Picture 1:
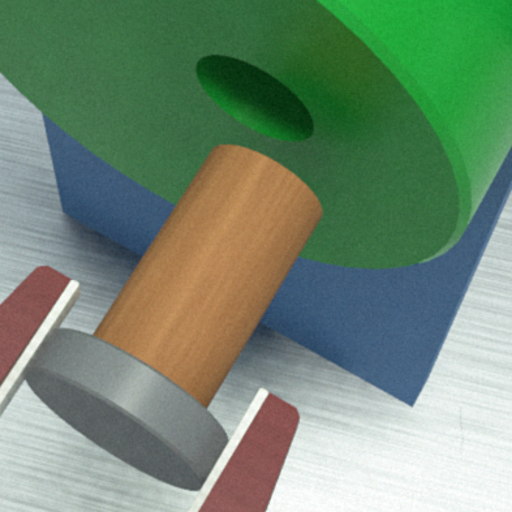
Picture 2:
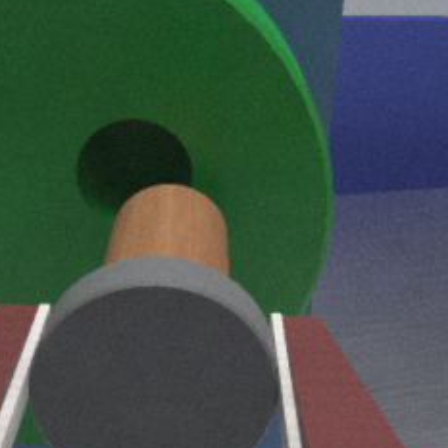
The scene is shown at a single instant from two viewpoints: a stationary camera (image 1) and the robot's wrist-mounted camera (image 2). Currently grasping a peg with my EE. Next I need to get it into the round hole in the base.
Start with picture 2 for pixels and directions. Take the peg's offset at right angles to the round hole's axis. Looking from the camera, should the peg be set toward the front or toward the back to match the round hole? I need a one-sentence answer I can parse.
It should be set toward the front.
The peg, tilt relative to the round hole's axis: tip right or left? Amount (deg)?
0.0°
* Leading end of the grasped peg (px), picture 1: (265, 184)
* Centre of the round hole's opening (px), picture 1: (254, 99)
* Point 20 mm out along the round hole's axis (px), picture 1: (192, 194)
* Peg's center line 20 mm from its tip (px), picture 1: (204, 282)
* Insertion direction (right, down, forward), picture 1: [0.52, -0.76, 0.37]
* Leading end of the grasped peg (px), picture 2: (169, 237)
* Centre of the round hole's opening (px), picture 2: (134, 174)
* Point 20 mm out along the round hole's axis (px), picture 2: (124, 216)
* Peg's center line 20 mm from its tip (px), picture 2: (164, 290)
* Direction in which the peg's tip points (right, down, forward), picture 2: [-0.04, -0.32, 0.95]
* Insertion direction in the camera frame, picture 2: [-0.04, -0.32, 0.95]
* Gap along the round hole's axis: 8.9 mm
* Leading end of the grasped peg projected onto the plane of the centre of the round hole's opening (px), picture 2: (171, 218)
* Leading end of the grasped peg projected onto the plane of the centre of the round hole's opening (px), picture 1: (291, 143)
